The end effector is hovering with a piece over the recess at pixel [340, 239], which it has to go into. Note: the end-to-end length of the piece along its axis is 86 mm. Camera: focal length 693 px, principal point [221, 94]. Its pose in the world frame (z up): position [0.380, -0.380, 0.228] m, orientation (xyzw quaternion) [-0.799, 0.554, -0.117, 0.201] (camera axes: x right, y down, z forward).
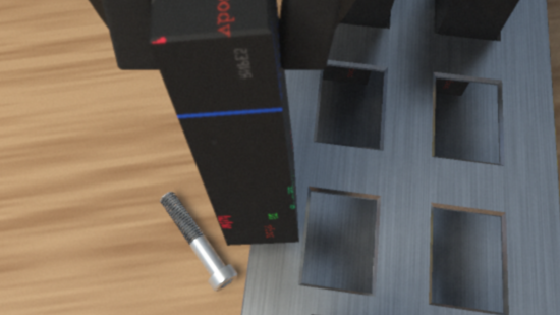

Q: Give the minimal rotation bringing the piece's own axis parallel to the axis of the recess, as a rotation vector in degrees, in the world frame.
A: [7, -3, 0]
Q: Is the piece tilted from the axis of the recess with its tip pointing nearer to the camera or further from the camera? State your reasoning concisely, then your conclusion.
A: Tip at [261, 197]
50 mm back along its center line: [238, 94]
If it were straight, that would be at [266, 113]
The difference has a component of 13.2 px further from the camera
At about 4.68 px/mm, that's 13.2 / 4.68 = 2.8 mm
Its upper end leans asin(2.8 / 50) = 3° that way, so its tip points nearer to the camera
Answer: nearer
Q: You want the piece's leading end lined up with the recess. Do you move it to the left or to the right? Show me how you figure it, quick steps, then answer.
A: Tip at [261, 197], recess at [340, 239]
Gap along the axis ≈ 15.1 mm
Pushed straight in, it lands at [260, 214]
Its miss has a component of 83.4 px to the left
Scale that way ≈ 3.71 px/mm
Offset = 83.4 / 3.71 = 22.5 mm
Answer: right
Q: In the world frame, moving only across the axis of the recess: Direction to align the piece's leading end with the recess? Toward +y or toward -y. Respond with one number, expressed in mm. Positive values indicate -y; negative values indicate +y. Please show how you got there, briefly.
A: Move to the right ≈ 22.5 mm, along [0.09, -1.00, 0.00]
Move further from the camera ≈ -1.1 mm, along [1.00, 0.09, 0.00]
y: 22.5 × -1.0 + -1.1 × 0.09 = -22.6 mm
Answer: 22.6
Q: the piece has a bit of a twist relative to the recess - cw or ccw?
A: ccw
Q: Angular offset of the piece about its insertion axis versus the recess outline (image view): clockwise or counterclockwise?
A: counterclockwise
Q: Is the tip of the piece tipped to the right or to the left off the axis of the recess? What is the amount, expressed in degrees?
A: 7 deg right
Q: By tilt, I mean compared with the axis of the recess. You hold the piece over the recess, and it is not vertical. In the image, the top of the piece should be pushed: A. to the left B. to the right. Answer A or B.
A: B
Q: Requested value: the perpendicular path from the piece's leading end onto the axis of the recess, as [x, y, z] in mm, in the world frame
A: [1.0, -22.5, 0.0]
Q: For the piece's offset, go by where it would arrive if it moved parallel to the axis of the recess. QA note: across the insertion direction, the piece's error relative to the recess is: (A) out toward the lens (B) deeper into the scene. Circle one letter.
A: B
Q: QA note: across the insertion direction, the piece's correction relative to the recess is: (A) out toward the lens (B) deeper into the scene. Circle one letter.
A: A
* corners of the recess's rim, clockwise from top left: [311, 189], [377, 198], [372, 292], [301, 282]
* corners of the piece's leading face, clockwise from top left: [229, 156], [291, 152], [297, 240], [229, 244]
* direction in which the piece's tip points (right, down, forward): [0.14, 0.52, 0.84]
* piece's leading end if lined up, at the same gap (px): [347, 223]
